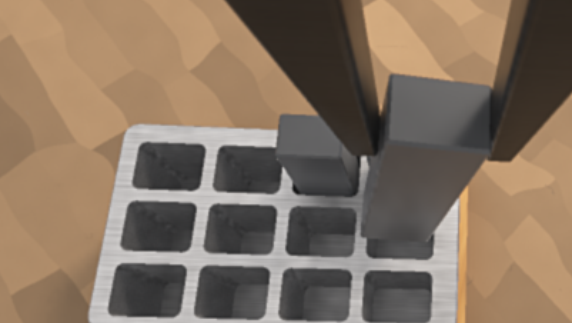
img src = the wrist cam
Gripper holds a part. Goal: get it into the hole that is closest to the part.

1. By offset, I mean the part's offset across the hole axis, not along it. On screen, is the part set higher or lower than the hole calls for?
lower
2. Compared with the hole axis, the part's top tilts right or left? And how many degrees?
Right, 9 degrees
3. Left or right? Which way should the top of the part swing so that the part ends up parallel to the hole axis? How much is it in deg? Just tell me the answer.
Left, 9 degrees
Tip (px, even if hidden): (395, 217)
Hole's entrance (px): (400, 234)
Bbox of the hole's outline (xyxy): [365, 208, 435, 260]
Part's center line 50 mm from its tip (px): (415, 171)
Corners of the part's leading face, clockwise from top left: (365, 193), (427, 198), (425, 240), (362, 236)
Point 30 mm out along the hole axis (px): (397, 215)
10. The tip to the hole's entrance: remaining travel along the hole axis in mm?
Can't tell exactly from nearly end-on: about 17 to 45 mm. A look from the side would help.
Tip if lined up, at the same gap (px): (396, 206)
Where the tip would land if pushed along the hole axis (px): (400, 243)
